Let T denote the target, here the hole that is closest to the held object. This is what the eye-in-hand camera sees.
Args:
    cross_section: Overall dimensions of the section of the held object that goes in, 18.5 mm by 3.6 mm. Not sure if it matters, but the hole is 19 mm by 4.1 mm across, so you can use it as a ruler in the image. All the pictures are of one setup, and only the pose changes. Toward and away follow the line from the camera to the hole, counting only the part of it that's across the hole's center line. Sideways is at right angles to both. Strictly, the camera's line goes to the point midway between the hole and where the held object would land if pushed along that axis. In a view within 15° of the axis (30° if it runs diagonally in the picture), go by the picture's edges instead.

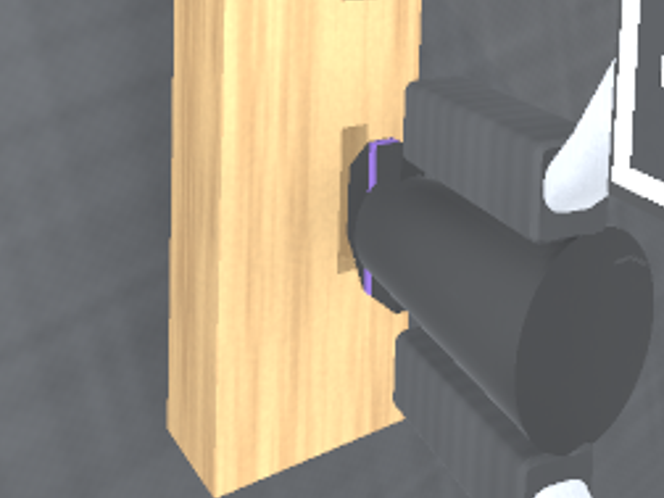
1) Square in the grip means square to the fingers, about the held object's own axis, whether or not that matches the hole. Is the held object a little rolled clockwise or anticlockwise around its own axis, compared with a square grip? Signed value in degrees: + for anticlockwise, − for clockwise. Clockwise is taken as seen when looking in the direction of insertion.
0
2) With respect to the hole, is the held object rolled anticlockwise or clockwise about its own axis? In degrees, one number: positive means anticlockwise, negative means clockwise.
0
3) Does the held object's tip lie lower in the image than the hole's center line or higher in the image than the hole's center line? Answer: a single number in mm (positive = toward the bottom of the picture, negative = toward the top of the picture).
0.0
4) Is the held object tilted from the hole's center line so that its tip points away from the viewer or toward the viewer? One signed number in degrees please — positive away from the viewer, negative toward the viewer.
0
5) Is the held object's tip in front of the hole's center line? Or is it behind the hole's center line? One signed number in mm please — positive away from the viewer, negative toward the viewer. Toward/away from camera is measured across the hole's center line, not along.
0.0
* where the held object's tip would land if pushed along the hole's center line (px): (352, 198)

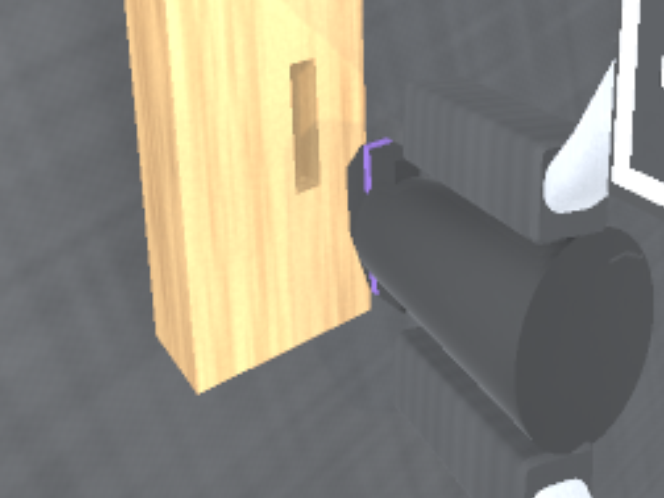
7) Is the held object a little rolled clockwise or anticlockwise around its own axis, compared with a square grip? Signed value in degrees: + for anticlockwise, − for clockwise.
6
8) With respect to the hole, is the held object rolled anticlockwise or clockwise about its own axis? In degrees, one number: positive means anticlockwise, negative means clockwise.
-1
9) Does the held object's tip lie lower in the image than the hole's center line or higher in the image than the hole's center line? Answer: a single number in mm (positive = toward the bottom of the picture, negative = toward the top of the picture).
4.3
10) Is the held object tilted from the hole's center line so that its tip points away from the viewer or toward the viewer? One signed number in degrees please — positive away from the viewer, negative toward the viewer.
3
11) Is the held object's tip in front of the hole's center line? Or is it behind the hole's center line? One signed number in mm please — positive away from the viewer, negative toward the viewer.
4.2
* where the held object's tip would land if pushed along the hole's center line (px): (308, 167)

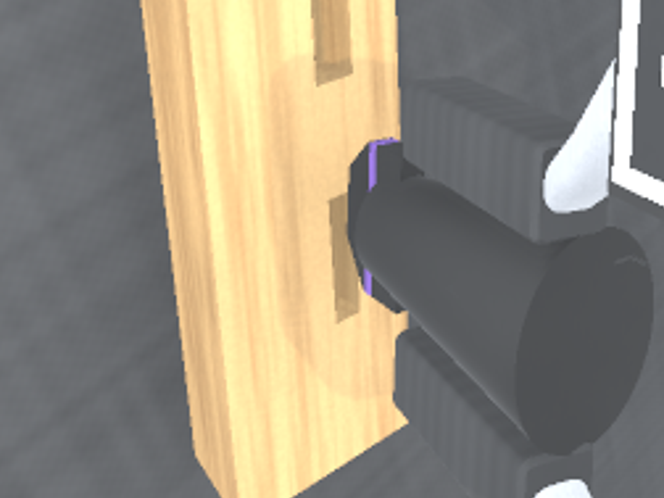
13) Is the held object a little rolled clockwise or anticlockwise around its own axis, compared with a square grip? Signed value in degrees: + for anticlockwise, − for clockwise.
0
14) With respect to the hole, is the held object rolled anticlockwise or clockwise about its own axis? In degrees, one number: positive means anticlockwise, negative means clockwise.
-10
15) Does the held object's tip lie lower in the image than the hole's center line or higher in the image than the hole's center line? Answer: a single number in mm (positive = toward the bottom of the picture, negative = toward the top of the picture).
-6.5
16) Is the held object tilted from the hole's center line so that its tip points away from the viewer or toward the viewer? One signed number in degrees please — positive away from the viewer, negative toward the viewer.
5
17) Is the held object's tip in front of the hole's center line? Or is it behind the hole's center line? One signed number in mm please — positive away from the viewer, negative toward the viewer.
-7.9
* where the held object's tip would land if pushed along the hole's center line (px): (340, 189)

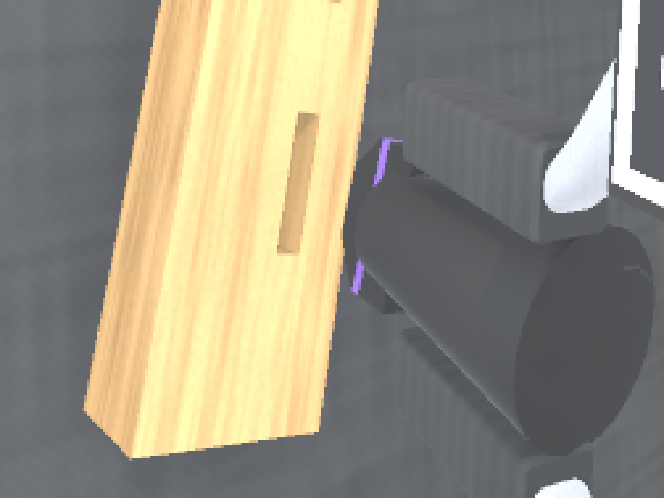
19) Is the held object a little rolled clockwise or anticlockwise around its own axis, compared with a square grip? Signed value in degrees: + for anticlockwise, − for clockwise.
-13
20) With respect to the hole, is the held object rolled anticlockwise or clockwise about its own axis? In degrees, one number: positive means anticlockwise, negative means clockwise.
2
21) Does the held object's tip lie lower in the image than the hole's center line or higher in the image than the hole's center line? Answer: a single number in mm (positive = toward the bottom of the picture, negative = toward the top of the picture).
0.0
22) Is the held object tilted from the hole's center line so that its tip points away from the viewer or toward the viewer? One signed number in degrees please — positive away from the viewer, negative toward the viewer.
2
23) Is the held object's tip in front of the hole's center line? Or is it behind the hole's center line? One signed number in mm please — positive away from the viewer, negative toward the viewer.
0.0
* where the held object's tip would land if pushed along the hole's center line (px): (298, 182)

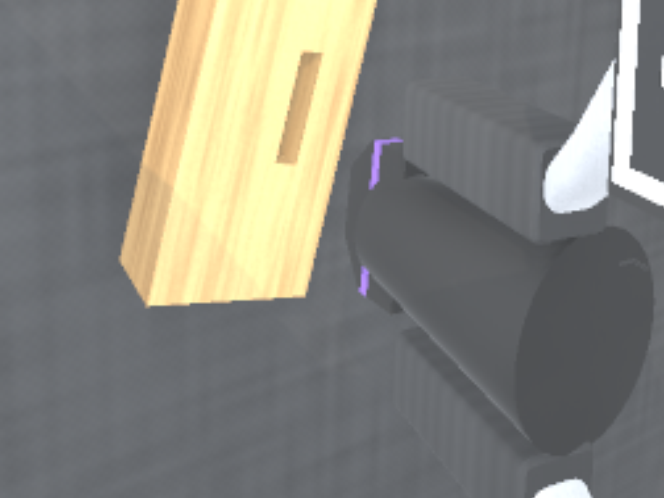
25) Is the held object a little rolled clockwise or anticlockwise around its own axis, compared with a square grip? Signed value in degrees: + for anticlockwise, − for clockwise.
-5
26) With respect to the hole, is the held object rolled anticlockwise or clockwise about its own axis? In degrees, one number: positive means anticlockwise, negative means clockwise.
6
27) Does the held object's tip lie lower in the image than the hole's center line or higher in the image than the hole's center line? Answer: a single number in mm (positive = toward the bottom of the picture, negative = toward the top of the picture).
5.7
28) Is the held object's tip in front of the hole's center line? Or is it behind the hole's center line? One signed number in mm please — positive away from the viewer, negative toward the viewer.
-6.2
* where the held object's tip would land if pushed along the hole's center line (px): (253, 118)

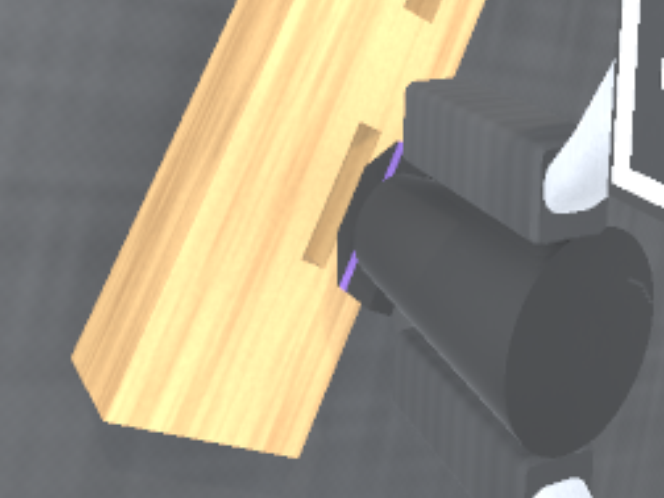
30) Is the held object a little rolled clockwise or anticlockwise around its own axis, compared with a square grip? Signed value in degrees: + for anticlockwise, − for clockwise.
-27
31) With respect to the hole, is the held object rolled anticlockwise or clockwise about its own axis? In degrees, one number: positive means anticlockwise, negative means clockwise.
0
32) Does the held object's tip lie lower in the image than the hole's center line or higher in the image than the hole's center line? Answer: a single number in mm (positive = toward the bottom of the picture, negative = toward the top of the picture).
-0.1
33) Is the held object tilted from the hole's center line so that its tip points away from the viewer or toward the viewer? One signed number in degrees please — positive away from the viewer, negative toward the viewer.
0
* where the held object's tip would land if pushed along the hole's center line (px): (342, 193)

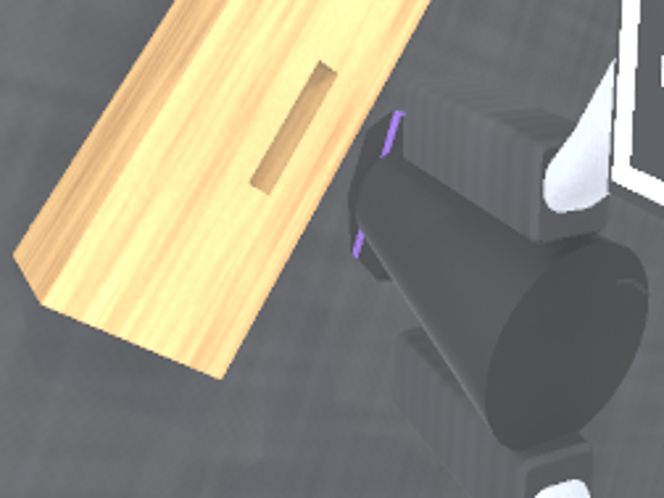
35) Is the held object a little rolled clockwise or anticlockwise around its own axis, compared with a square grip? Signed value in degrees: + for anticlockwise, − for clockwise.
-11
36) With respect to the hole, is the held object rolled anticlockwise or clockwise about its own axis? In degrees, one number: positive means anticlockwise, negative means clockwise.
24
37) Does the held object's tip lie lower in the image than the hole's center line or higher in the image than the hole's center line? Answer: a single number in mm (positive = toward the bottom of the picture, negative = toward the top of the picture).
0.0
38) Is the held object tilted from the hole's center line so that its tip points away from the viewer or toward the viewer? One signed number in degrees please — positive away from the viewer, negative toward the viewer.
0
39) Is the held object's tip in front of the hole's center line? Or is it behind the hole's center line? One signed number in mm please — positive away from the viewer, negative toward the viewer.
4.1
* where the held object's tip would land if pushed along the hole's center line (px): (315, 138)

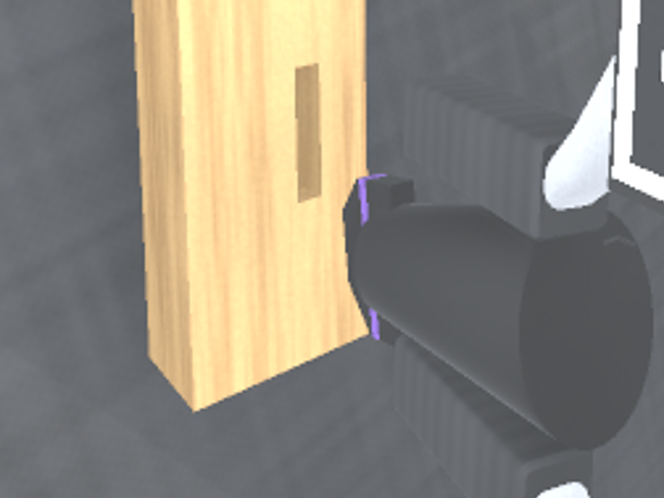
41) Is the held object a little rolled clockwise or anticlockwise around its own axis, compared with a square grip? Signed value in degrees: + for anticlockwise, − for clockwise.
0
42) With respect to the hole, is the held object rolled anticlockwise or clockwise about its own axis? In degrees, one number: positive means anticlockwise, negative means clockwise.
-3
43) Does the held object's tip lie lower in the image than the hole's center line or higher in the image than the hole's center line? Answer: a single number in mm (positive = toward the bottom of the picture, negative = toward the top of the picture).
9.9
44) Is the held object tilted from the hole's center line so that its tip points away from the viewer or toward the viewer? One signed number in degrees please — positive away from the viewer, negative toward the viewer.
6
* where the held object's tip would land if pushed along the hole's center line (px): (304, 215)
